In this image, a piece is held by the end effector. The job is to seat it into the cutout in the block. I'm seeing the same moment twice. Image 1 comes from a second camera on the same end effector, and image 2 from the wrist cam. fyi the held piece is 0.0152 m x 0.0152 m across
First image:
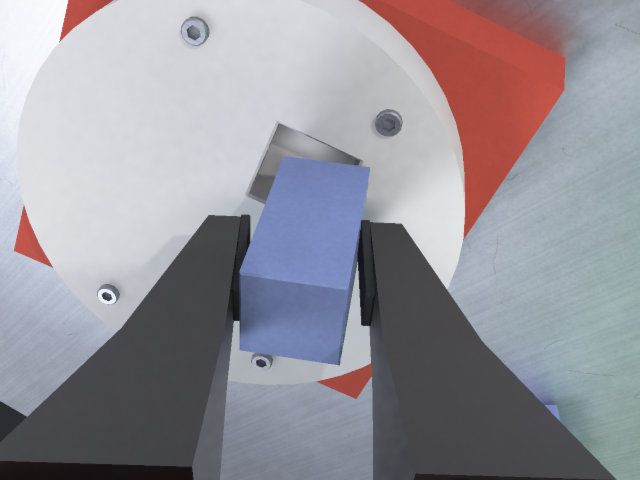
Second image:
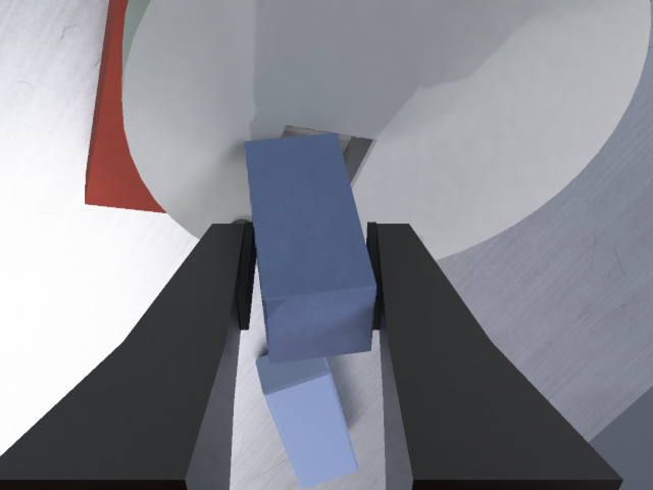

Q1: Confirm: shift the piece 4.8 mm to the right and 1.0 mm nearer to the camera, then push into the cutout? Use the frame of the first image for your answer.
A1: No. That move goes the wrong way. Swing the piece's back end 3° nearer to the camera, pivoting on its tip. Twist it 19° clockwise, as seen from its back end. Move the piece 4.8 mm to the left and 1.0 mm nearer to the camera. Then push it straight in.
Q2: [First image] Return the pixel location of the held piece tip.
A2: (324,197)
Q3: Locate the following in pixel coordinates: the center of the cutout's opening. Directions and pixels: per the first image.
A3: (302,178)
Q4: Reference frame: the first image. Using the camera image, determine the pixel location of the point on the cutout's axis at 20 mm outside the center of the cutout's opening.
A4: (280,237)
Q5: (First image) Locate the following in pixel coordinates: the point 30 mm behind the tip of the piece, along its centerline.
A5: (295,306)
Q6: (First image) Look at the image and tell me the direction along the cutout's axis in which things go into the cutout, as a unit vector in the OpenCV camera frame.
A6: [0.16, -0.53, 0.83]
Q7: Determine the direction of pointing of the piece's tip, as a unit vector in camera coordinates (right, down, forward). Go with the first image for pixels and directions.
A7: [0.15, -0.58, 0.80]
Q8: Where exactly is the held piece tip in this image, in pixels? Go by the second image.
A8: (292,170)
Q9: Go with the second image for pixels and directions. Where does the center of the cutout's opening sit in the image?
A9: (315,168)
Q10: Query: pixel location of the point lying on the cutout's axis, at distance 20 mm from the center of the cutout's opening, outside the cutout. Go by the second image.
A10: (335,256)
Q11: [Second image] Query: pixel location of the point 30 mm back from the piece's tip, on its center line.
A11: (317,309)
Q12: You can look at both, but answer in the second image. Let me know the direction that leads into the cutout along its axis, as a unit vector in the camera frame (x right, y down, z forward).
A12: [-0.17, -0.76, 0.63]
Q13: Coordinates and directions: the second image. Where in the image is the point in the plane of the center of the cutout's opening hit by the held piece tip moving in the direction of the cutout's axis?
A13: (290,162)
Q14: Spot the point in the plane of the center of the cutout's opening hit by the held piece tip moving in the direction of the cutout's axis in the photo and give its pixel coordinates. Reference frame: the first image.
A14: (325,192)
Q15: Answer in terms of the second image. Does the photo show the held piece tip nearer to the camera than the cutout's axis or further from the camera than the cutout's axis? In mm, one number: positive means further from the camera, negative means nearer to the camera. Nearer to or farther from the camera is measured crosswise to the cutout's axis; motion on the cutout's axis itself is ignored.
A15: -2.7
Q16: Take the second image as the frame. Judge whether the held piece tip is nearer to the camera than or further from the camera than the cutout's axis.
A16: nearer
